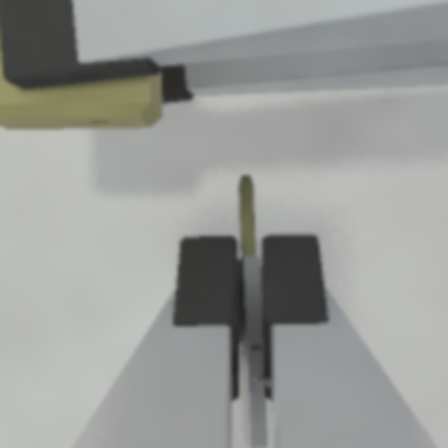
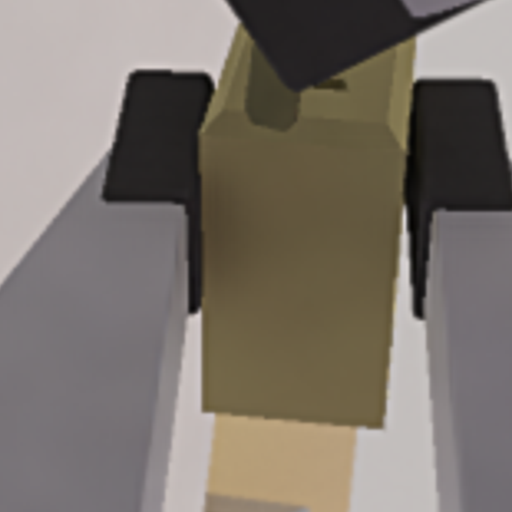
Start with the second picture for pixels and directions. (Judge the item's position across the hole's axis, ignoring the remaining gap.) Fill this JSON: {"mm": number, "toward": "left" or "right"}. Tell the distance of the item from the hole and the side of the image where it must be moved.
{"mm": 4.2, "toward": "right"}
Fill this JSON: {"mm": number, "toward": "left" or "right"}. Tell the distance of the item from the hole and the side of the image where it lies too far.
{"mm": 4.2, "toward": "left"}
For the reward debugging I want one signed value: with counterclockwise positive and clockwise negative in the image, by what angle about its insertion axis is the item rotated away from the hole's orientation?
-9°
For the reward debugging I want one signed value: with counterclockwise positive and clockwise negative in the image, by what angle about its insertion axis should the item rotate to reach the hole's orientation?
9°
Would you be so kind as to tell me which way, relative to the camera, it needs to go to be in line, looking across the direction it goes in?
Away from the camera
